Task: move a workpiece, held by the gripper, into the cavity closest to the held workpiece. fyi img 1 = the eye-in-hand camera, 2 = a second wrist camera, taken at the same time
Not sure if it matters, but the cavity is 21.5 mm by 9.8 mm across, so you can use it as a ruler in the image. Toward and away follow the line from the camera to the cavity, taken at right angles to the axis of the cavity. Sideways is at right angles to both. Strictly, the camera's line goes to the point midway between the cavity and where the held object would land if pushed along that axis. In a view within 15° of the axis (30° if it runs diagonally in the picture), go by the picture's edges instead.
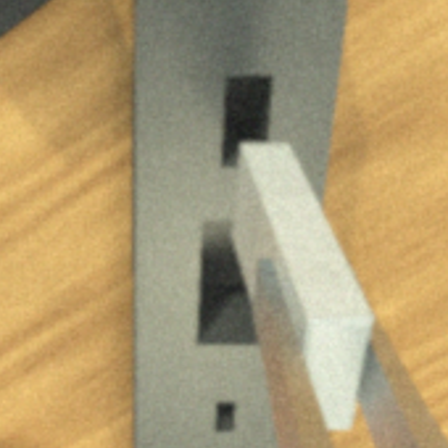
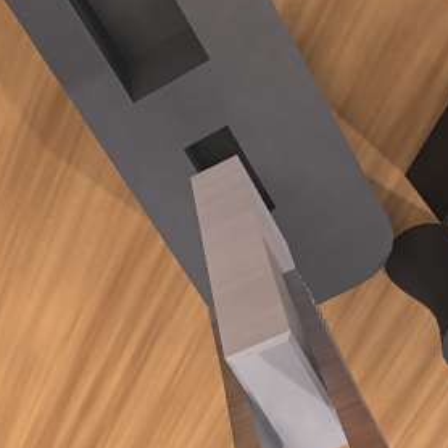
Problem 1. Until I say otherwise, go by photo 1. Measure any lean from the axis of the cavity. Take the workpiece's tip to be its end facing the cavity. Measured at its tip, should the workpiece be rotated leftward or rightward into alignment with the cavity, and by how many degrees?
Rightward, 2°
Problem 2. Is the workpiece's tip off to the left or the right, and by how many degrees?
The left, 2°
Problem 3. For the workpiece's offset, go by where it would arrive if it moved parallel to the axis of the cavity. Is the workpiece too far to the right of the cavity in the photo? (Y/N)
N
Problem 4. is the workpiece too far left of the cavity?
yes
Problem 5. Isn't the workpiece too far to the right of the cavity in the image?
No
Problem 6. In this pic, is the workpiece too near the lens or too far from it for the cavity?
Too far
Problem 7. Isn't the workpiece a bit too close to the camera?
No
